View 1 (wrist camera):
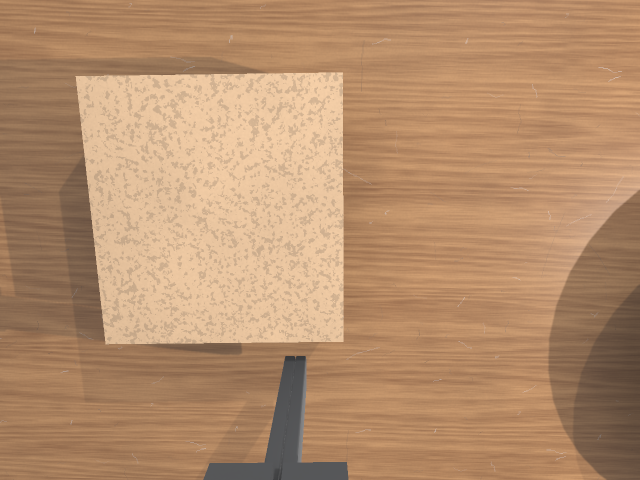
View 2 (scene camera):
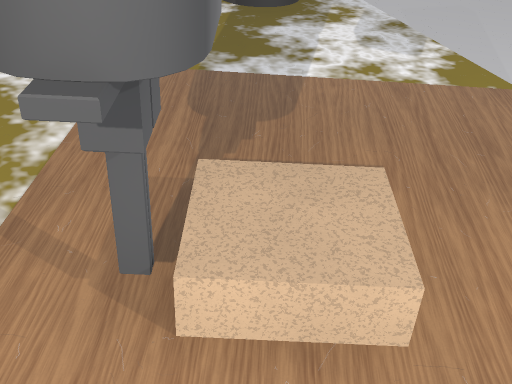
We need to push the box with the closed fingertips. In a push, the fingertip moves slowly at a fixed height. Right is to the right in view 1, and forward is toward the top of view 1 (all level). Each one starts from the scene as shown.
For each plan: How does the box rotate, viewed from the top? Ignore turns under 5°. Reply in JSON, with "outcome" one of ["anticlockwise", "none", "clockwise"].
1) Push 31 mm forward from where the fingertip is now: {"outcome": "anticlockwise"}
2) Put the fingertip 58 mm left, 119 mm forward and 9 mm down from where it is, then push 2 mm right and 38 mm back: {"outcome": "anticlockwise"}
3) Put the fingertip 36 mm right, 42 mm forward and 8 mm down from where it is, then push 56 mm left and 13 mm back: {"outcome": "clockwise"}
